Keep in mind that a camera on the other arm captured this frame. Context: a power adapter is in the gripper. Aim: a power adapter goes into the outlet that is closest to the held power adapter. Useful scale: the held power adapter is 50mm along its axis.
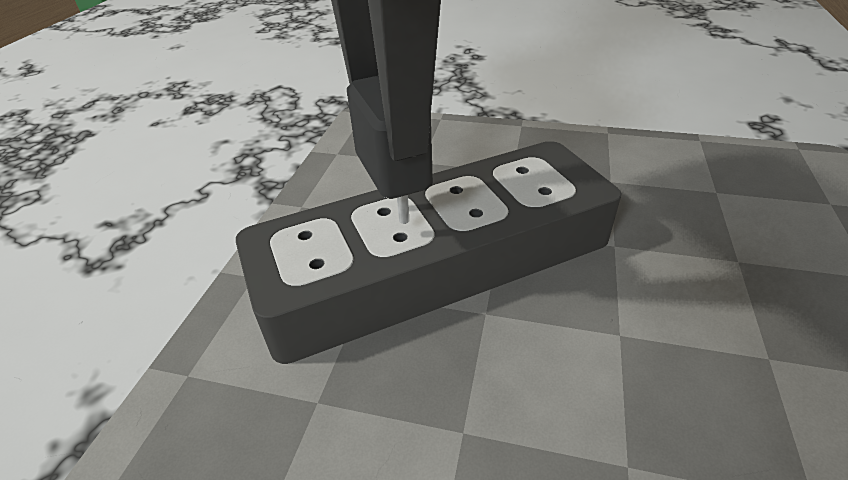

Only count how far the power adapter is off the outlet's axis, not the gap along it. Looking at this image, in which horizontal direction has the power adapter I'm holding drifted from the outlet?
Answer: To the right.
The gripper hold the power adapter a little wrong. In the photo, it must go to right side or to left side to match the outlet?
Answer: Left side
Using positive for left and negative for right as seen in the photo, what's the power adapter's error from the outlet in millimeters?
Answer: -2.5 mm
